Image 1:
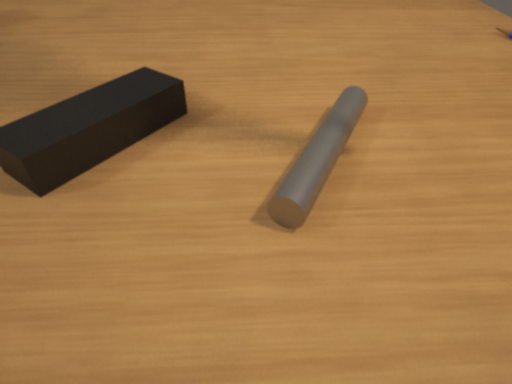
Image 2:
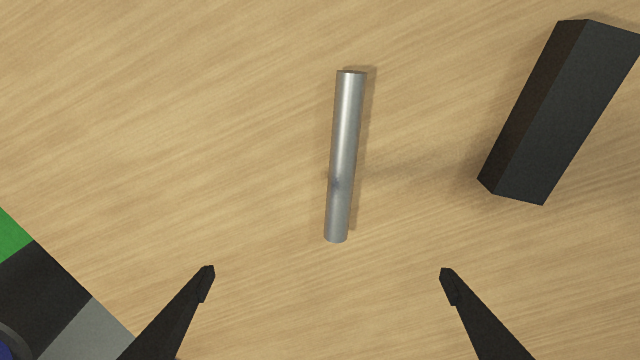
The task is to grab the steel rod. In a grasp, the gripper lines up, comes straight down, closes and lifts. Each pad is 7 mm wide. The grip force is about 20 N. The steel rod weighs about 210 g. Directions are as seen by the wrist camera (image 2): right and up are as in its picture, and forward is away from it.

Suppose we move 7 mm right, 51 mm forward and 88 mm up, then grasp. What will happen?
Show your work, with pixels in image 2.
Open fingertips: [255, 95] and [417, 95]
Their height above the table: 8 mm
Way in: clear.
The fingers overlap it by 10 mm from their tips.
Width at the pads: 17 mm
Once gripped, the pads press on it head-on.
Weight: about 210 g
Center of mass: [342, 163], 43 mm horizontally from the middle of where it's gripped
The pads can hold that.
Answer: It's held firmly, and lifts cleanly.
